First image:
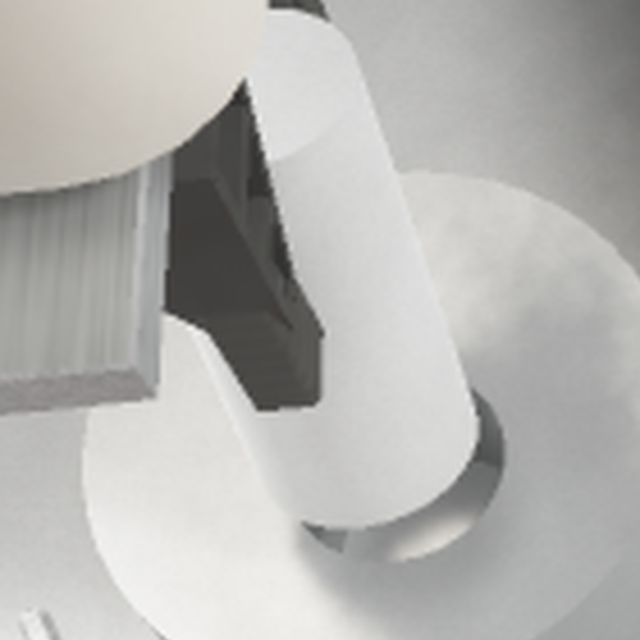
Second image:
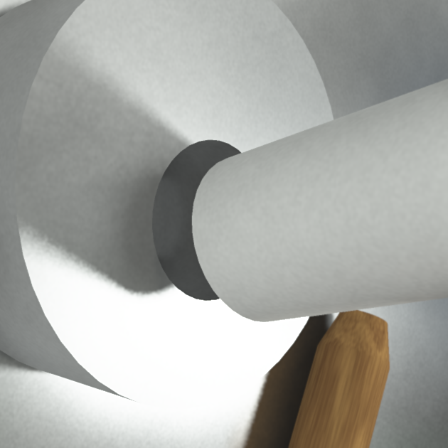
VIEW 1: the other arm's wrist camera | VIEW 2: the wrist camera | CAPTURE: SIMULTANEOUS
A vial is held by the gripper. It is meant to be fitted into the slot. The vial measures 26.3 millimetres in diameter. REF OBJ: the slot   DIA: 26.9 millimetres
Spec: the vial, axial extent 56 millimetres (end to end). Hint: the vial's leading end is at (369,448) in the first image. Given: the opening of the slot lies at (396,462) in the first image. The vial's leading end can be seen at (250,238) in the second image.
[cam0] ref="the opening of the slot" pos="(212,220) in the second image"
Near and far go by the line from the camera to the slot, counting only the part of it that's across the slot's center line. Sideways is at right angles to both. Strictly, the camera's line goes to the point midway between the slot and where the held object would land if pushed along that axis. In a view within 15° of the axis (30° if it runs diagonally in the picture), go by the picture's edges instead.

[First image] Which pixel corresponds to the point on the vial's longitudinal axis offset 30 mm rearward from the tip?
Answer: (300,271)

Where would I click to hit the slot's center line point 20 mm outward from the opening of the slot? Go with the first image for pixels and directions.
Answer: (353,385)

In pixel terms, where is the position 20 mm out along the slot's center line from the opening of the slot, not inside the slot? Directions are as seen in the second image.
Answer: (310,225)

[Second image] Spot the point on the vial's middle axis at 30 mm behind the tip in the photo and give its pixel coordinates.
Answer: (419,197)

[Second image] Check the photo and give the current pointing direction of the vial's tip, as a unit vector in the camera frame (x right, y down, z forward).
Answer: [-0.58, 0.25, 0.78]

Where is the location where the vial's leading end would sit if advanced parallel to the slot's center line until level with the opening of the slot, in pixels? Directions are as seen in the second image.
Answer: (208,235)

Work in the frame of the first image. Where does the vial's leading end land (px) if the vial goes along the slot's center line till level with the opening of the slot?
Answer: (388,481)

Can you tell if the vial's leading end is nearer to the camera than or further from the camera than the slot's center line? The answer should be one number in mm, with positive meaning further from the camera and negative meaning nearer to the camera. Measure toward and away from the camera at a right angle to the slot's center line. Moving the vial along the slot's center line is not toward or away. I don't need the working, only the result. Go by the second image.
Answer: -0.7

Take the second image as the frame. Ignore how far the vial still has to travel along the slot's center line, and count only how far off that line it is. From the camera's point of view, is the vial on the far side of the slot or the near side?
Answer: The near side

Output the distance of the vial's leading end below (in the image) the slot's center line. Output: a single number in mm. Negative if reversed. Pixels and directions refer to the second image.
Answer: 2.6

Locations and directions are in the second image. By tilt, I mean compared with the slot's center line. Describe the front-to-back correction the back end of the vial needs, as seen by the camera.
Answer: Leaning away from the camera

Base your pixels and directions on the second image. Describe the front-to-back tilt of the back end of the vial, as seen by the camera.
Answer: Leaning toward the camera

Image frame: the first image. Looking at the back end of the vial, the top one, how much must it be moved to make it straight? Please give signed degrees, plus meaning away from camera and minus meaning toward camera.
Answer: -13°

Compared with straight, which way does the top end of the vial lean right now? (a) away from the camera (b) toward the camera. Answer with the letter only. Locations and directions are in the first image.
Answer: a
